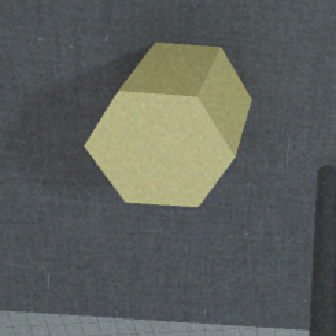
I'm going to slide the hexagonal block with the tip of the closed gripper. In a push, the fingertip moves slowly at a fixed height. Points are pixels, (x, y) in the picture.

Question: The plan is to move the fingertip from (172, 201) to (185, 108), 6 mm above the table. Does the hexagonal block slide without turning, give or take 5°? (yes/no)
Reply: yes
